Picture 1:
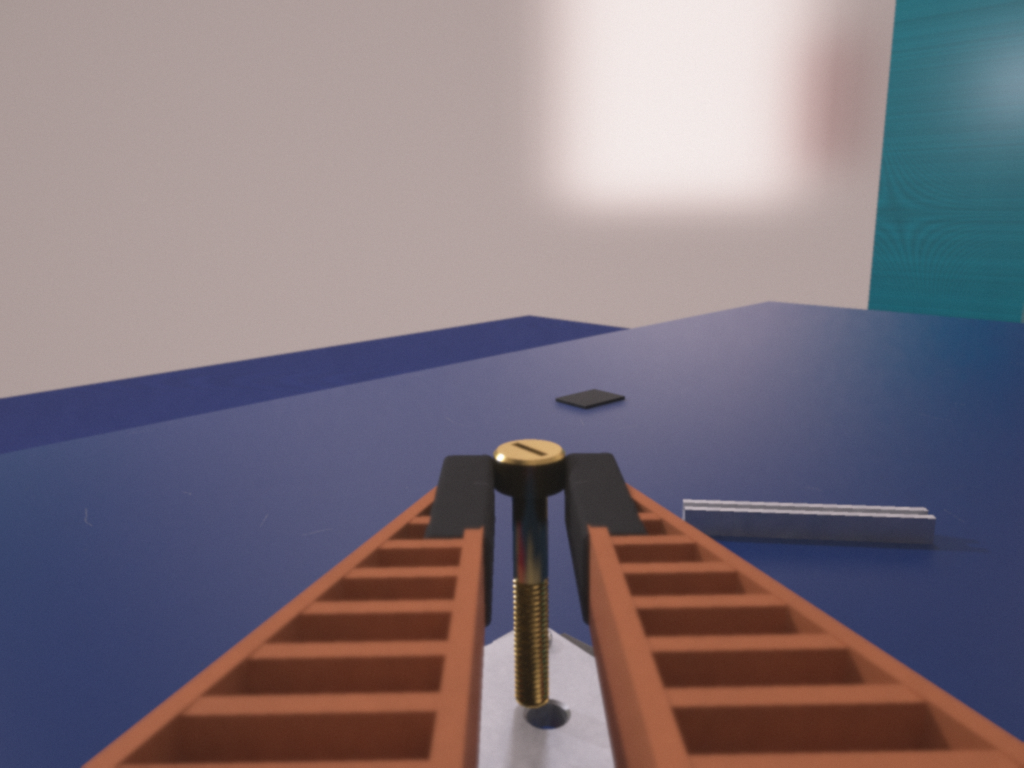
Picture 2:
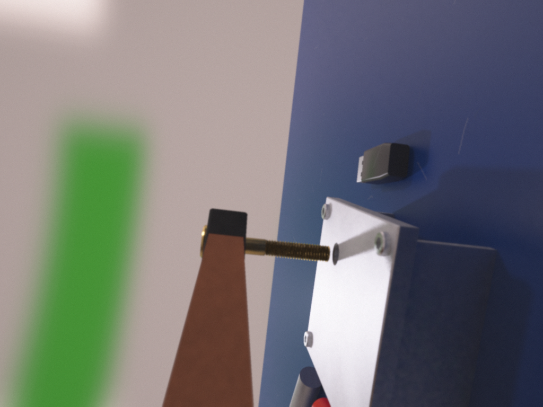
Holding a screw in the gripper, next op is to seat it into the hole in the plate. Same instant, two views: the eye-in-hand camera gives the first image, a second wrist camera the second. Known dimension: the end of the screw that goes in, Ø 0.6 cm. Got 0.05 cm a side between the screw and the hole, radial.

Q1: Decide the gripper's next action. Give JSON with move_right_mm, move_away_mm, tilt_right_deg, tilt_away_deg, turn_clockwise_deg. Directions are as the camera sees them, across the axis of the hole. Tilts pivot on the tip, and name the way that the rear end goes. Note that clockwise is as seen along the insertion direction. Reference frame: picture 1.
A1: {"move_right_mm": 2.5, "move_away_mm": -1.7, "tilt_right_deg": 0, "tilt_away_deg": 0, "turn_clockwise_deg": 0}
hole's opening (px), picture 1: (547, 713)
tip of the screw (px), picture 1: (532, 698)
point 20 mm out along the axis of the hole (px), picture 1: (546, 606)
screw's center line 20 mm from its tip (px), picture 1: (530, 591)
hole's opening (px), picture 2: (335, 254)
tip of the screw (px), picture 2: (328, 253)
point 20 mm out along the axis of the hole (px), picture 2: (278, 248)
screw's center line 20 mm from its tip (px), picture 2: (272, 248)
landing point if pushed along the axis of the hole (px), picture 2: (333, 254)
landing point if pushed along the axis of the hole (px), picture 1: (532, 707)
